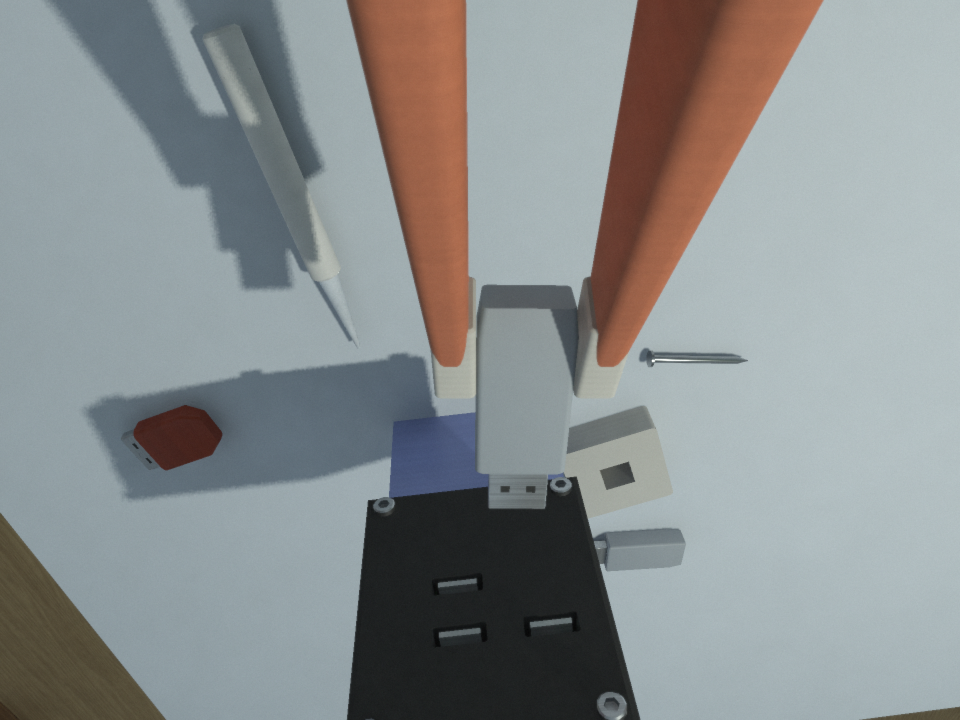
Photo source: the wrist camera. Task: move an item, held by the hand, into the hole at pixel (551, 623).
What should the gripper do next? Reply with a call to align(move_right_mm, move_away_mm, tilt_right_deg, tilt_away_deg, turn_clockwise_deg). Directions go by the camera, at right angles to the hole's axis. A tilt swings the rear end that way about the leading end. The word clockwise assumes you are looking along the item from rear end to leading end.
align(5.8, -8.9, -6, -3, -3)

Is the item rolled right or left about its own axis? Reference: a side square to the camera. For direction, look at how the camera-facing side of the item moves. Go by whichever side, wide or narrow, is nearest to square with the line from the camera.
Right
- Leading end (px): (516, 501)
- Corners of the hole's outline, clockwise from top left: (522, 617), (576, 611), (581, 630), (525, 637)
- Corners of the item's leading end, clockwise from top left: (487, 494), (543, 494), (545, 509), (488, 509)
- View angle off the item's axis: 46°
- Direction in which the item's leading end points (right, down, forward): [-0.01, 0.84, 0.54]
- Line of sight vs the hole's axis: 33°
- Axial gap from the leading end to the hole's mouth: 31 mm
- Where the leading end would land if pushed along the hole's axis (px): (524, 591)
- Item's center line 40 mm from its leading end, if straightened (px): (502, 346)
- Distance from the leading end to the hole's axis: 11 mm
